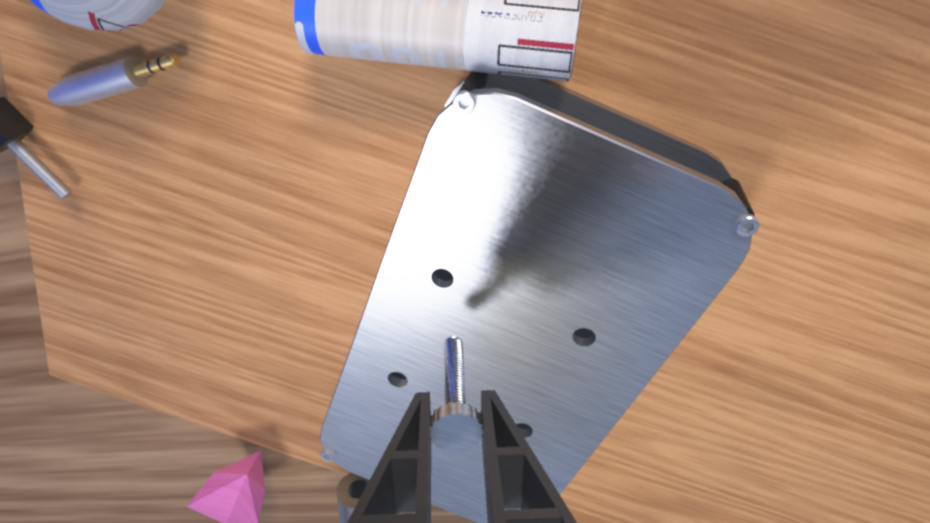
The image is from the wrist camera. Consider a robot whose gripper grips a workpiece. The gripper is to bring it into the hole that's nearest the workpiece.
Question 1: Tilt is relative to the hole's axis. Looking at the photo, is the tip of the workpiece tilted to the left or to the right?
To the left.

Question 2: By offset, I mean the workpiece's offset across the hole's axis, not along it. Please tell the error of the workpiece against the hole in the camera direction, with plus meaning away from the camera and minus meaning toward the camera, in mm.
+10.8 mm

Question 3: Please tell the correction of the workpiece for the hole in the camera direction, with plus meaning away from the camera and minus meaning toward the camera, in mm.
-10.8 mm

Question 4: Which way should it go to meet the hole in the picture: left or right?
Left

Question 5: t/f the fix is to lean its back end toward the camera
false

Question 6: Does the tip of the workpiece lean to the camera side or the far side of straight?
It leans to the far side, by 6°.
